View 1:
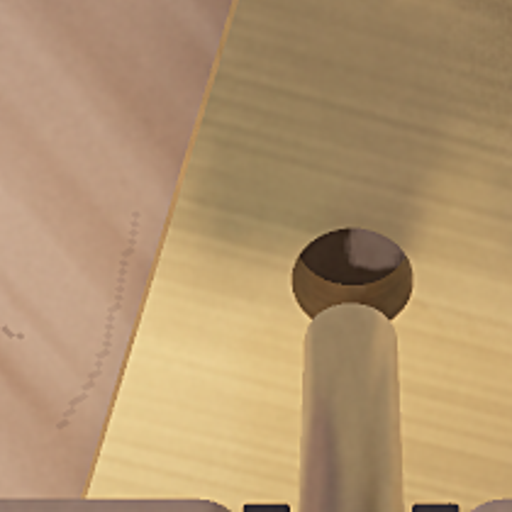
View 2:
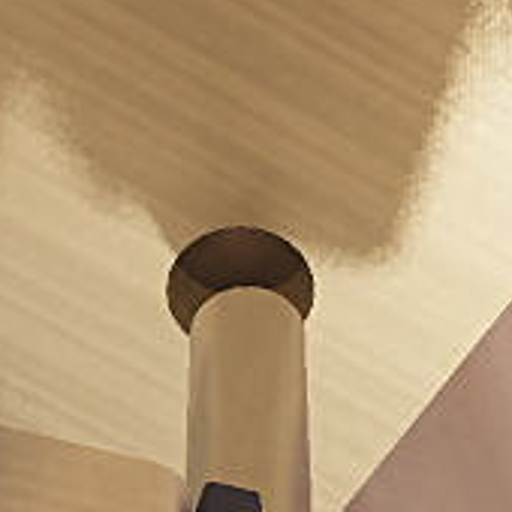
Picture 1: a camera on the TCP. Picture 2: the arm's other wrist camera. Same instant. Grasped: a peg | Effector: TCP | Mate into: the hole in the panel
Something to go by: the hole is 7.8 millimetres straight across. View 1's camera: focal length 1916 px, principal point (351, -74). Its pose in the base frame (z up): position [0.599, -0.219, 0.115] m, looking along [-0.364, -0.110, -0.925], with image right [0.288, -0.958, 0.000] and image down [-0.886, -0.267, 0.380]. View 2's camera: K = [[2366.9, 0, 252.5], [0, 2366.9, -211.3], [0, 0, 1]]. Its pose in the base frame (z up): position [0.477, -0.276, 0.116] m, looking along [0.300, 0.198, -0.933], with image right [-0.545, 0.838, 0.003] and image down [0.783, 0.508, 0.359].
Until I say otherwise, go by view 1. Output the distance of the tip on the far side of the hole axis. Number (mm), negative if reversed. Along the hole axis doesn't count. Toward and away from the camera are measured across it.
+1
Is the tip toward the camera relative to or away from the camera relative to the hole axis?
Away
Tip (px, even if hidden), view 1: (350, 335)
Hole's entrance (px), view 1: (352, 280)
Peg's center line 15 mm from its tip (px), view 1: (350, 495)
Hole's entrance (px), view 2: (240, 291)
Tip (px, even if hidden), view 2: (247, 327)
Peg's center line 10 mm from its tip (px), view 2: (247, 450)
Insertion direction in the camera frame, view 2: [0.00, -0.36, 0.93]
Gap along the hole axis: 5 mm
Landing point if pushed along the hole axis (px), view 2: (247, 276)
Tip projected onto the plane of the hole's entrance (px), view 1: (350, 293)
